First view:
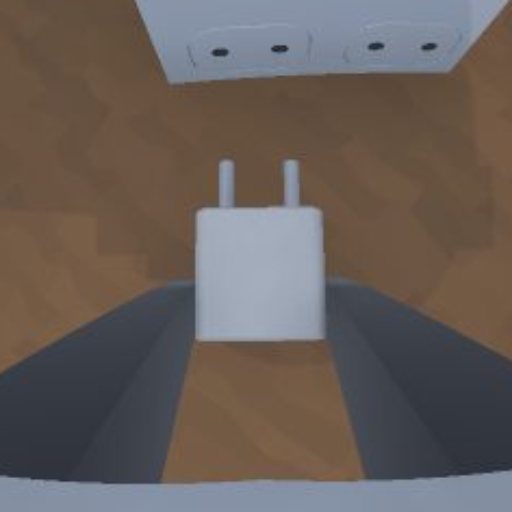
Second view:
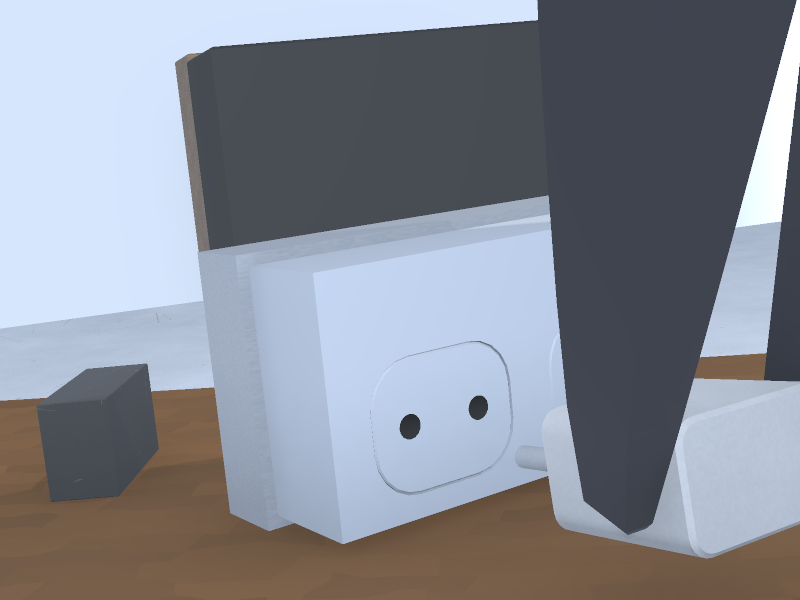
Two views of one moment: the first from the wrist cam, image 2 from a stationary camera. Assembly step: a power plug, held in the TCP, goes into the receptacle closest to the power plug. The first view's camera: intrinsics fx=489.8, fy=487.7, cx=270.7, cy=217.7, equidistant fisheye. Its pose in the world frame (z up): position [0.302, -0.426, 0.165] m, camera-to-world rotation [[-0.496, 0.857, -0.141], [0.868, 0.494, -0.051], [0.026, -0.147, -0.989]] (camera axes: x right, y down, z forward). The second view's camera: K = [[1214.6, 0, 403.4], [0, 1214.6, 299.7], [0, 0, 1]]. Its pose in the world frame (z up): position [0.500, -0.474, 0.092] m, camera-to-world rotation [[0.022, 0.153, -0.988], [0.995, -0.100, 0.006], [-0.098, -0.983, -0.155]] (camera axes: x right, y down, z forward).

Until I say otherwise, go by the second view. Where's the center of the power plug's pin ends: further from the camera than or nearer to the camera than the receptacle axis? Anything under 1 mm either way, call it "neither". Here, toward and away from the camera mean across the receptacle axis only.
neither

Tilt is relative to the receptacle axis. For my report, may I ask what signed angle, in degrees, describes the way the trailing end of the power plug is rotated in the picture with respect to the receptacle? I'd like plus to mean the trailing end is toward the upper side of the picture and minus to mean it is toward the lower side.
+4.7°

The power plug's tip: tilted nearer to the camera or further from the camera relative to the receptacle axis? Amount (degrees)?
5.9 degrees further

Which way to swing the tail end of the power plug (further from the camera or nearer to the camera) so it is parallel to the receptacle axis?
further
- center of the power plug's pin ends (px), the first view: [258, 161]
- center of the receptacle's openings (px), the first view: [250, 50]
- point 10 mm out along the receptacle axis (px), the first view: [251, 78]
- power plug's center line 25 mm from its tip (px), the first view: [259, 243]
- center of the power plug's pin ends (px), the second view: [560, 445]
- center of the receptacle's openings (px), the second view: [444, 416]
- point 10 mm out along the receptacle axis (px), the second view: [472, 423]
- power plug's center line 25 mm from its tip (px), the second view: [647, 454]
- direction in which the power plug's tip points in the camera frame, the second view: [-0.51, 0.03, 0.86]
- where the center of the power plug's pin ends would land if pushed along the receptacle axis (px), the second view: [446, 416]
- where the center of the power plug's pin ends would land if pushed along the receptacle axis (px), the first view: [250, 50]
